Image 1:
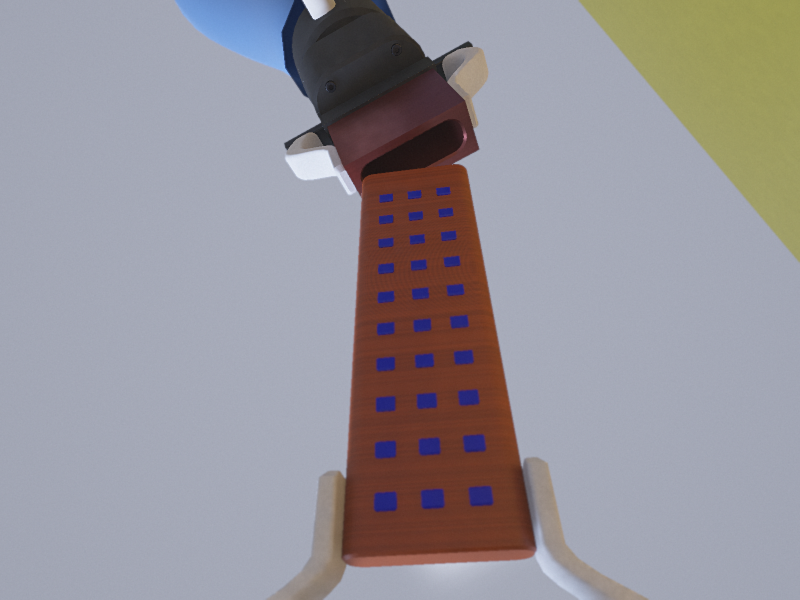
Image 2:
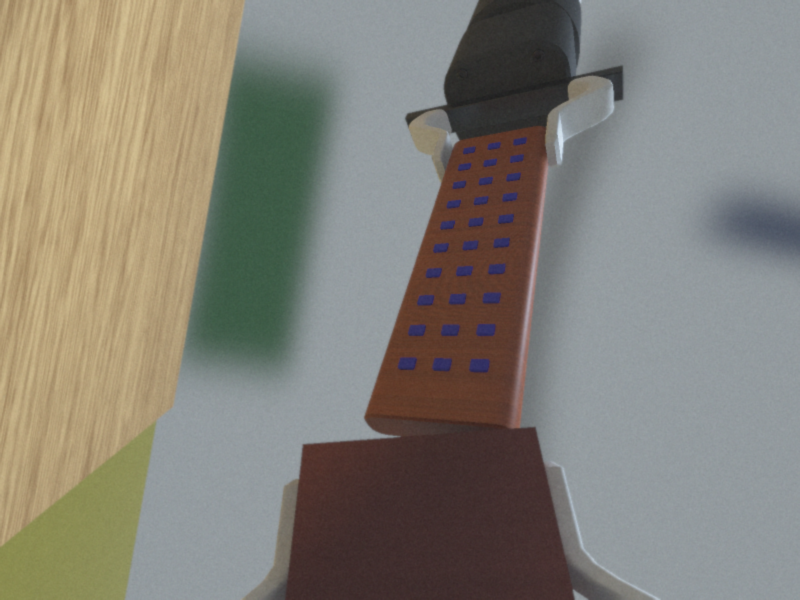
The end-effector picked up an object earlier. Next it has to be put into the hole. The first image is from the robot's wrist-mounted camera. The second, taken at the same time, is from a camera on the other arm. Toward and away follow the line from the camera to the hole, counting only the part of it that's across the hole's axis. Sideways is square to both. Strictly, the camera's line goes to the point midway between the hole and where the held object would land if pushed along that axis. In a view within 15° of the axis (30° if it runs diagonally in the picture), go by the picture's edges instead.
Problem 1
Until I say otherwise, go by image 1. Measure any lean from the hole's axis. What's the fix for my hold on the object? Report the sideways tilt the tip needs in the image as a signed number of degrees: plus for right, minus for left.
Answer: -16°
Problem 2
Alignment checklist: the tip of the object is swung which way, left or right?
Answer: right
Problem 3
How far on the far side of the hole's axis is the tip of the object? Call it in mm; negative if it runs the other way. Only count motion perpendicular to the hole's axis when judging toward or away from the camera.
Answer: 4.1
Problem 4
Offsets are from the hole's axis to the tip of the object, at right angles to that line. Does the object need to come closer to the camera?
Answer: Yes.
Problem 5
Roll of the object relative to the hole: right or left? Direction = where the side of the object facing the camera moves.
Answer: Right
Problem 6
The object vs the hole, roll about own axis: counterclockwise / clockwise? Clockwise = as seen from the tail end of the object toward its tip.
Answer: Clockwise
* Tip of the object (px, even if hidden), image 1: (414, 180)
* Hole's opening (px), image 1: (413, 157)
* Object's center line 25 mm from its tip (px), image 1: (417, 222)
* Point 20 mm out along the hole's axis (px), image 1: (429, 182)
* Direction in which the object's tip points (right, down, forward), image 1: [-0.02, -0.77, 0.64]
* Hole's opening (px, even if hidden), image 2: (421, 455)
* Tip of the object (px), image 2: (436, 431)
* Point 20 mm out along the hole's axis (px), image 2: (417, 384)
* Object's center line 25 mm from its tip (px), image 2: (453, 353)
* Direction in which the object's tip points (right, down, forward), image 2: [-0.25, 0.76, -0.60]
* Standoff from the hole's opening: 7.9 mm
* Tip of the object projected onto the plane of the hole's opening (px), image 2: (438, 461)
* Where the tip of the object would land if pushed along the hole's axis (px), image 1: (409, 171)
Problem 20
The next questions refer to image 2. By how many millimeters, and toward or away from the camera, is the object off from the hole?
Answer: 4.5 mm away from the camera.
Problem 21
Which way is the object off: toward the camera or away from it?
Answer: Away from the camera, 4.5 mm.
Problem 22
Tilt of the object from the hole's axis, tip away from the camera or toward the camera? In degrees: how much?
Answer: 1° away
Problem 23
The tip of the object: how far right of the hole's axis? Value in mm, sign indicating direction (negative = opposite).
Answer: 4.2
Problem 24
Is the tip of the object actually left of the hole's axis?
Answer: No
